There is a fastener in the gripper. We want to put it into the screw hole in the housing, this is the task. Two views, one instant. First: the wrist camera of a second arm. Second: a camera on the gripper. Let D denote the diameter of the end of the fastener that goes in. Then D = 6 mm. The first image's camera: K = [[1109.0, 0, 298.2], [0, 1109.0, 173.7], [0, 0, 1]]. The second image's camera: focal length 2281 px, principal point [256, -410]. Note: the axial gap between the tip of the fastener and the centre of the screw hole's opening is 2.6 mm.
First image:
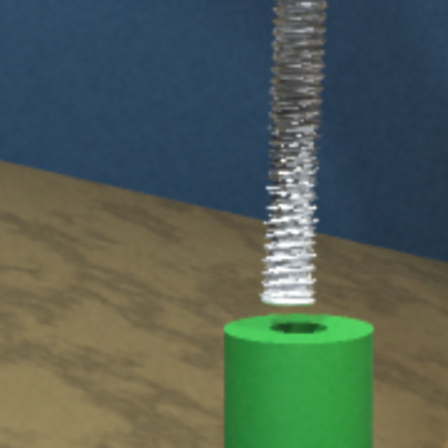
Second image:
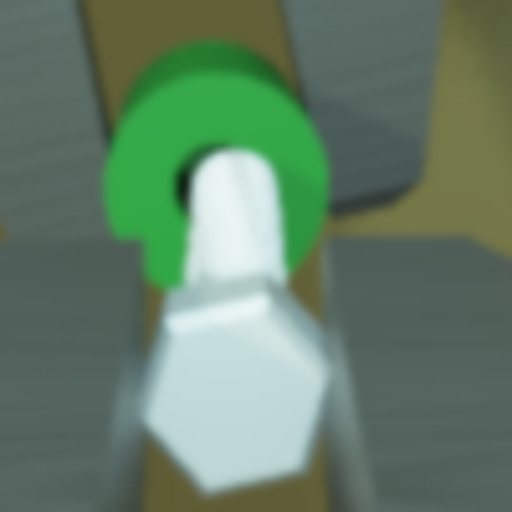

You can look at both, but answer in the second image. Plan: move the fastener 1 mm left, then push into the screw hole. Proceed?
No. Swing the fastener's tail end 5 degrees toward the top of the picture, pivoting on its tip. Then make that move, and guide it straight in.
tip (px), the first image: [287, 303]
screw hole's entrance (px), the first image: [298, 327]
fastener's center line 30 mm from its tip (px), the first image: [299, 26]
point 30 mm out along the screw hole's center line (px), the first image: [298, 48]
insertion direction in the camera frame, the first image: [0.00, 1.00, 0.06]
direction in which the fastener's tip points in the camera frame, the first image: [-0.04, 1.00, -0.03]
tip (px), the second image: [234, 191]
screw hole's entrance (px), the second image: [216, 186]
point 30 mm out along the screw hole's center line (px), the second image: [225, 257]
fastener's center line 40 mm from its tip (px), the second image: [236, 370]
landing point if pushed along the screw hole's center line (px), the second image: [233, 186]
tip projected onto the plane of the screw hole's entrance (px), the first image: [287, 327]
